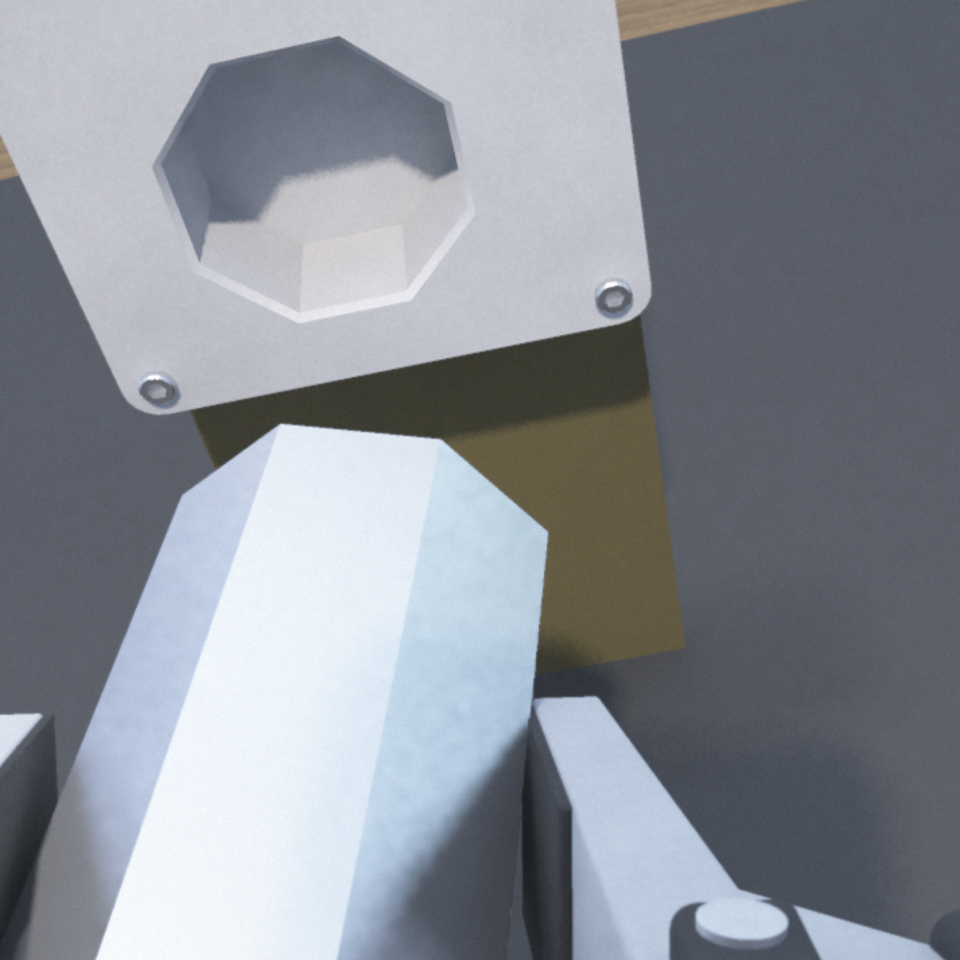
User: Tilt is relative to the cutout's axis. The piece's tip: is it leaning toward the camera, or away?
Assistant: toward
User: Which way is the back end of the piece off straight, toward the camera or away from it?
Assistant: Away from the camera, by 2°.
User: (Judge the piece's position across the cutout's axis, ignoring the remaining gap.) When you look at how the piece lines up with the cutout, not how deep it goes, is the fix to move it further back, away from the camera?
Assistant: No
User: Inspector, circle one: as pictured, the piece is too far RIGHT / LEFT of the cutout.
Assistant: Right
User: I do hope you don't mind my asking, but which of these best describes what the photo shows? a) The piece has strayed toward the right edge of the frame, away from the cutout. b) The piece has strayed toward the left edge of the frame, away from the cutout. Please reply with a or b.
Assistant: a
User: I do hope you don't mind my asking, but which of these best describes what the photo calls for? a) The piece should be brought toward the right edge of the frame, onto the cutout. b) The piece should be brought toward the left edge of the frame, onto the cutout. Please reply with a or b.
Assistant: b
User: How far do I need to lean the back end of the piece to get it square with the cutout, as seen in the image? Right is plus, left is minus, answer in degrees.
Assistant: 10°
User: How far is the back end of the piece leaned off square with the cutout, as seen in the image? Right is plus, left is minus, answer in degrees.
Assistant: -10°
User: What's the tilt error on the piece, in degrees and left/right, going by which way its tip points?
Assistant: 10° right
